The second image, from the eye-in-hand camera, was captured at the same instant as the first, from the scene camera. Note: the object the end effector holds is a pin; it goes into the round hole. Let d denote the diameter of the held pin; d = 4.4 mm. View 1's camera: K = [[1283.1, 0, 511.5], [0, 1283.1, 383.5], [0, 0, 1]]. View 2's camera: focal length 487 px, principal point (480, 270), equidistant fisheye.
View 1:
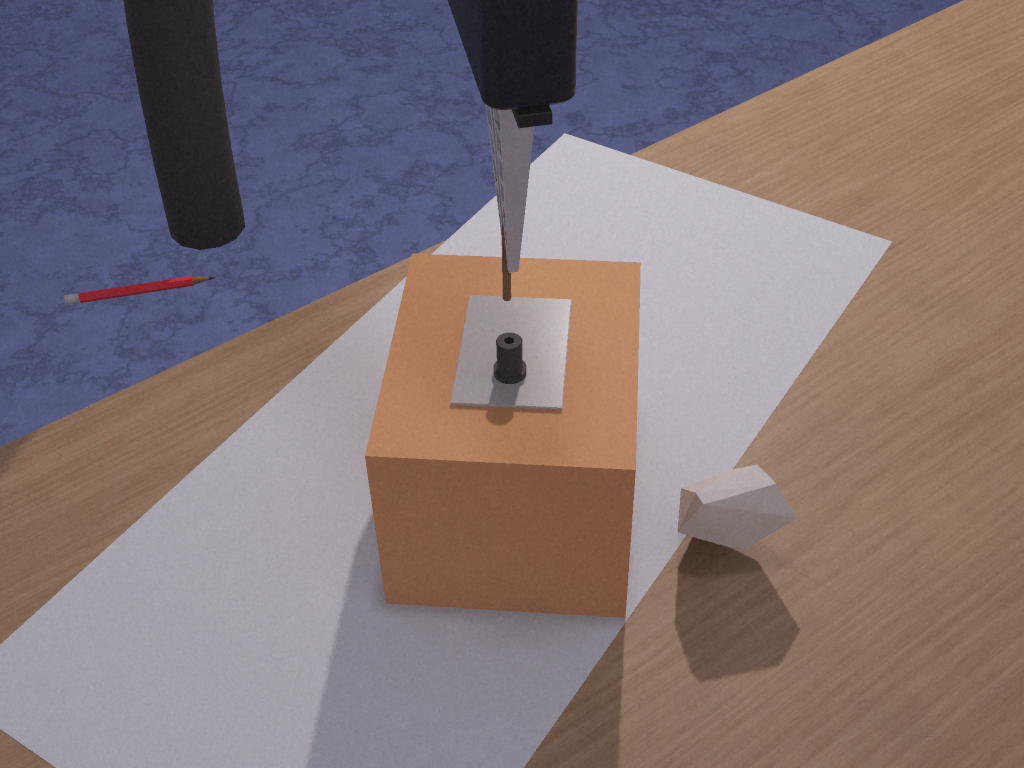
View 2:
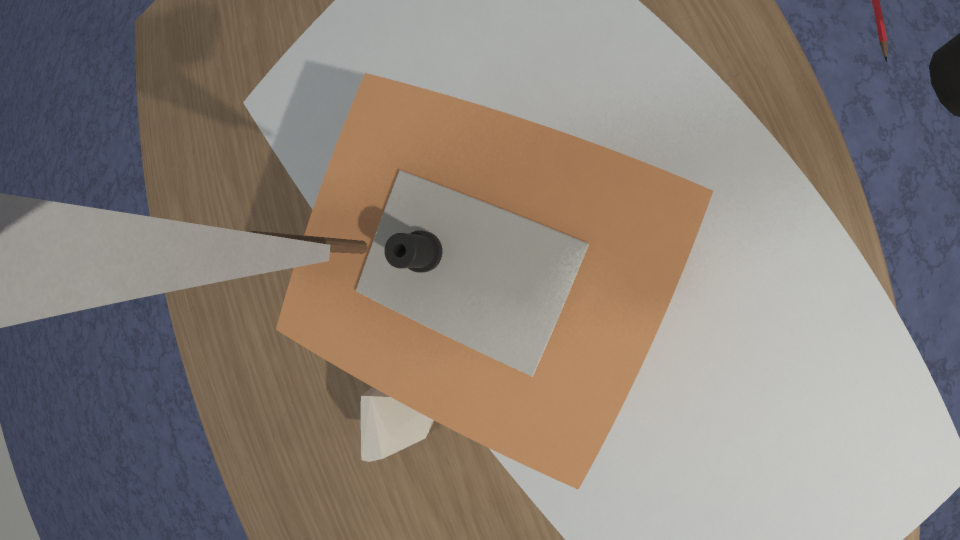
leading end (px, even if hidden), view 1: (507, 298)
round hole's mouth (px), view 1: (509, 340)
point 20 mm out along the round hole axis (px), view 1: (508, 311)
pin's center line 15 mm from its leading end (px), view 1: (506, 277)
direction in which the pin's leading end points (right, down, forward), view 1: [0.01, 0.65, 0.76]
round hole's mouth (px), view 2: (399, 250)
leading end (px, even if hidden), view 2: (362, 247)
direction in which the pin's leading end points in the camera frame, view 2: [0.38, 0.00, 0.93]
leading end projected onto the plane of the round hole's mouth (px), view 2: (399, 249)
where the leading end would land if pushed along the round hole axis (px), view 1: (508, 340)
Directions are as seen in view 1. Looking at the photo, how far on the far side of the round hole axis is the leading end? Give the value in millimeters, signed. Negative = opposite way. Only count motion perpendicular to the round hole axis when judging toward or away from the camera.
-0.1
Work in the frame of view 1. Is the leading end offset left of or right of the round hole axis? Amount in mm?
left, 0.5 mm
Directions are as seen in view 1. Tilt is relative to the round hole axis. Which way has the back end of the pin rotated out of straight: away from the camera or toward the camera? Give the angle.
Toward the camera, 6°
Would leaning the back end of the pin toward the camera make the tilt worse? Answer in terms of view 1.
Yes
